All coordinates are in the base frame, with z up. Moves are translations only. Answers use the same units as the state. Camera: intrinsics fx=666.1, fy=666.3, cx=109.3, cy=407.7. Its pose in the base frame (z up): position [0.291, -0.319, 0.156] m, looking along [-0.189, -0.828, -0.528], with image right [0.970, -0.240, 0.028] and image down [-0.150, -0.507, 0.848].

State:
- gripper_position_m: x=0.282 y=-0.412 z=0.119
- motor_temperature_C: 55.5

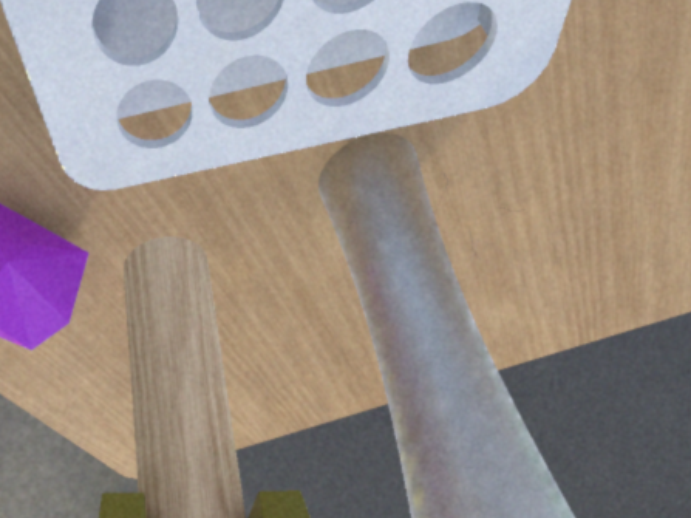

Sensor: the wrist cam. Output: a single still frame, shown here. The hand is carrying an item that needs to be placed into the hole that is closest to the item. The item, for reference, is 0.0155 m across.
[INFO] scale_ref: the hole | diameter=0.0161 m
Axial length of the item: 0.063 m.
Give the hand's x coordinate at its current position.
0.282
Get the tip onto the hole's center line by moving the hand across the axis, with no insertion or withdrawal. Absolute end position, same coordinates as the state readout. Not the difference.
x=0.283 y=-0.409 z=0.119
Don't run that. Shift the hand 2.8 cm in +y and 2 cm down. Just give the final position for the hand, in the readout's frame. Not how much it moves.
x=0.282 y=-0.384 z=0.099
